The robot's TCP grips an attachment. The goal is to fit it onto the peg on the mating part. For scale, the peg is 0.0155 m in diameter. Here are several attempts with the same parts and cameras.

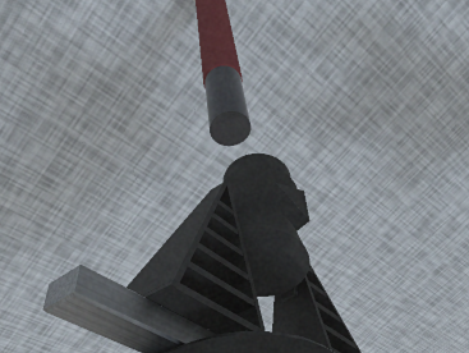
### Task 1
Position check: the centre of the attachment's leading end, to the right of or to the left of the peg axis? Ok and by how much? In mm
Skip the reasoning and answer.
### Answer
5.8 mm right

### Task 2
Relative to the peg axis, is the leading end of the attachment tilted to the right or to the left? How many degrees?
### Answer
4.6° right

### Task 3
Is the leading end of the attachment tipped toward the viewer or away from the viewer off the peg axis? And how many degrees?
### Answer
6.4° away

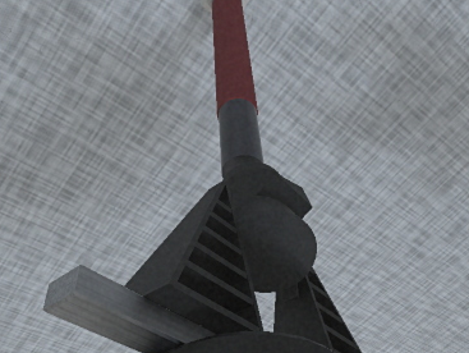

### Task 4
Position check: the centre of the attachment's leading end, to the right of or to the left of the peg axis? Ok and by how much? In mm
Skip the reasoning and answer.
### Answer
2.2 mm right

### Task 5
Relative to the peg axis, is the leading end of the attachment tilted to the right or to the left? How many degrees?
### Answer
3.8° left

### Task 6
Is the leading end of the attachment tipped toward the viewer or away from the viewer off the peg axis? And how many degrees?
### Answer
19.8° away

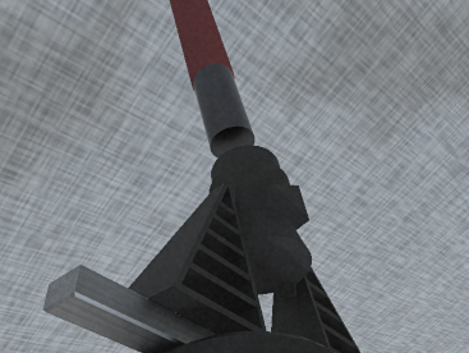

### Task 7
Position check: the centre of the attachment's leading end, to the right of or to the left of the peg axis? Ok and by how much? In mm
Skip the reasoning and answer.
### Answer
1.2 mm right

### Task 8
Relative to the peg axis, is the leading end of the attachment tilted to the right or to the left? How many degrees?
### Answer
3.9° right

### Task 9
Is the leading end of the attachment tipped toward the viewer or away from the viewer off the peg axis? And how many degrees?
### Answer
7.0° away

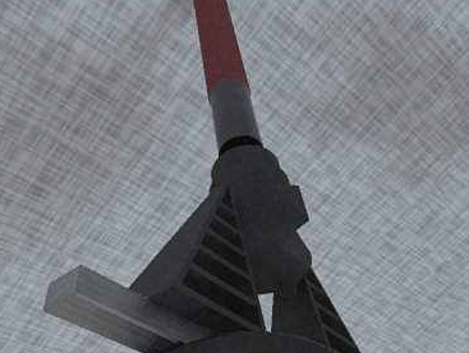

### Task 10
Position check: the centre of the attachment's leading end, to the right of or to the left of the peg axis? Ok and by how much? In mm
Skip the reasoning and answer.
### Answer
0.0 mm

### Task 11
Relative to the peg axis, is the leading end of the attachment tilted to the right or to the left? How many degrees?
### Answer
0.0°

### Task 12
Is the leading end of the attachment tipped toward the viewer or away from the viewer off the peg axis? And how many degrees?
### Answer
0.0°

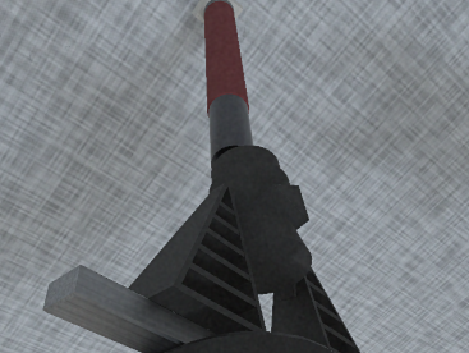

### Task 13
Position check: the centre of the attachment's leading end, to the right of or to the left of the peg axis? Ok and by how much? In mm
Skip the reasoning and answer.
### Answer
3.6 mm right

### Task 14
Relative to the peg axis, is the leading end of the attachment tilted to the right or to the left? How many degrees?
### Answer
3.2° left

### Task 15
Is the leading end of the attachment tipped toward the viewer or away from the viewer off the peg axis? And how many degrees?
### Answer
4.5° toward

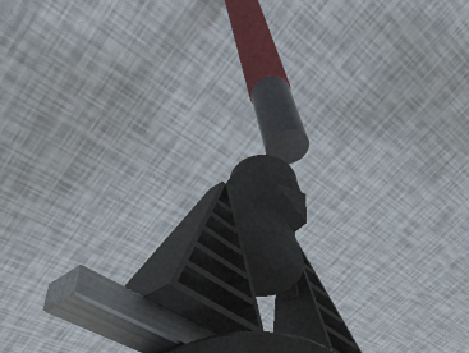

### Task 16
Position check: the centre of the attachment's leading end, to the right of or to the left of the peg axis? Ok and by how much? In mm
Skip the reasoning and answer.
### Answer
11.1 mm left

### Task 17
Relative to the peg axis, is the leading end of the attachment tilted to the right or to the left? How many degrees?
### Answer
9.6° right

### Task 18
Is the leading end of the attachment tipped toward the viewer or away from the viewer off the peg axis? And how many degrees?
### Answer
12.3° away

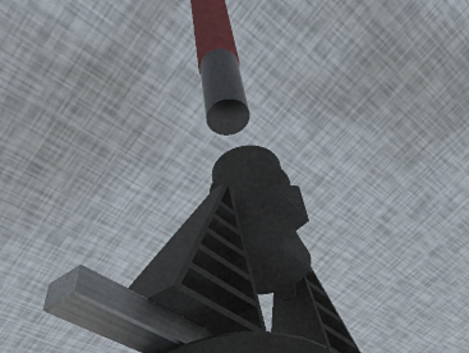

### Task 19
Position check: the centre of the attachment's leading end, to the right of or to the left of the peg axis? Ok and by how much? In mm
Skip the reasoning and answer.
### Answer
2.7 mm right

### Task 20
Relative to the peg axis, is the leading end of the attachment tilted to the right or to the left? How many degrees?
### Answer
0.2° right

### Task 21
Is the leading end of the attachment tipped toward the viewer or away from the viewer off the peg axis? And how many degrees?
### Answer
0.4° away

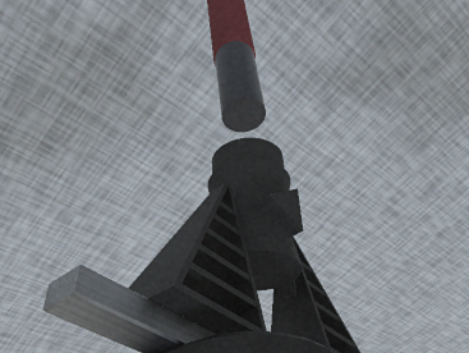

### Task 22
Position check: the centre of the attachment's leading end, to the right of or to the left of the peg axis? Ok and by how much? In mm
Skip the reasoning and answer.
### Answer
1.2 mm left

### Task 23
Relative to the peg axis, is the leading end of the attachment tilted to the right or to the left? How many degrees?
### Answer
3.8° right

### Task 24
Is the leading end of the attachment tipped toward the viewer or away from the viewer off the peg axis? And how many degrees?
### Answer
6.7° toward
